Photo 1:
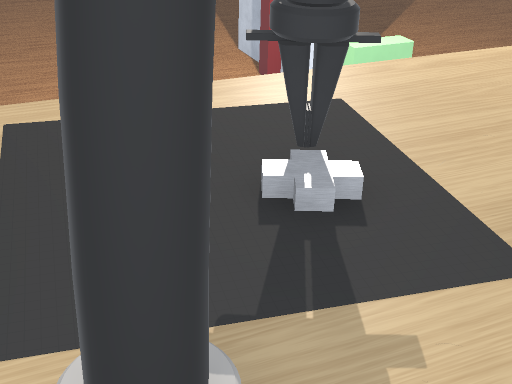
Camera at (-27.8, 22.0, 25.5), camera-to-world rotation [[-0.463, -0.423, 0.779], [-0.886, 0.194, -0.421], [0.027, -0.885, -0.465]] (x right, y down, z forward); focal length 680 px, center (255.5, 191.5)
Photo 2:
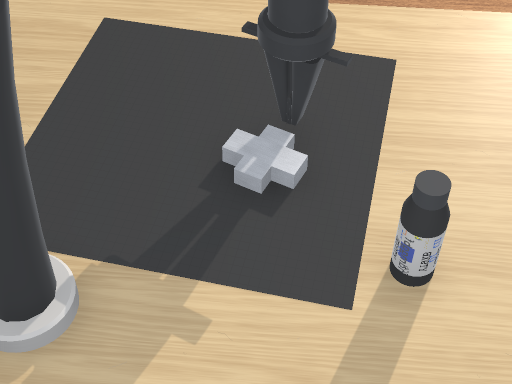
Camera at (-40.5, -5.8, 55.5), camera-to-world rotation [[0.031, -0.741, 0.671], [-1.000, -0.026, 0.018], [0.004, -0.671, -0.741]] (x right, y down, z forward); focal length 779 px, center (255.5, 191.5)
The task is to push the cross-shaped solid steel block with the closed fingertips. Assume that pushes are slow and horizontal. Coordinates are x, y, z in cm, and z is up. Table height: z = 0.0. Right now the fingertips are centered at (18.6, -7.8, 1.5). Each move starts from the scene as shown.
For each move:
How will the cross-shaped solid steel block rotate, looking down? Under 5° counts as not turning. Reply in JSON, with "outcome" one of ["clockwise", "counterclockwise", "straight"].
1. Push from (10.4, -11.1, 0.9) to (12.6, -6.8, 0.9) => {"outcome": "straight"}
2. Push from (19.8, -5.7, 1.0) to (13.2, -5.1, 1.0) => {"outcome": "straight"}
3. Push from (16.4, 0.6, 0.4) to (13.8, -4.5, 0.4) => {"outcome": "straight"}
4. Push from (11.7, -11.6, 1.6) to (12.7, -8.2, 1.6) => {"outcome": "straight"}
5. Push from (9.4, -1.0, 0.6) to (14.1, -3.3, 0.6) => {"outcome": "clockwise"}
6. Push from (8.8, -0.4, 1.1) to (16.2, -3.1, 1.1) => {"outcome": "clockwise"}
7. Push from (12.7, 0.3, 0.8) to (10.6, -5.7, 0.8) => {"outcome": "counterclockwise"}
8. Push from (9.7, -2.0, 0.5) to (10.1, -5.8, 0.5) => {"outcome": "counterclockwise"}
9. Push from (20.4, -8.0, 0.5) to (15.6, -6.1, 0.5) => {"outcome": "straight"}
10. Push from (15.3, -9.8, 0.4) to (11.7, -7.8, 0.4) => {"outcome": "clockwise"}
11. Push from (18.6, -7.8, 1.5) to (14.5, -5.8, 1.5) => {"outcome": "straight"}
